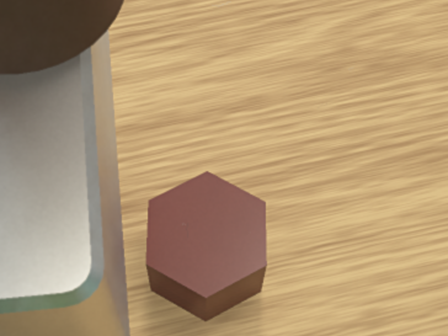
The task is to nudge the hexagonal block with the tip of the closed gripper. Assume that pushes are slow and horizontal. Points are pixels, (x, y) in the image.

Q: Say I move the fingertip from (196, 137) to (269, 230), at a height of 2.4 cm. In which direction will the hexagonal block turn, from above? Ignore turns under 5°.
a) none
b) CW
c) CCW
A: b
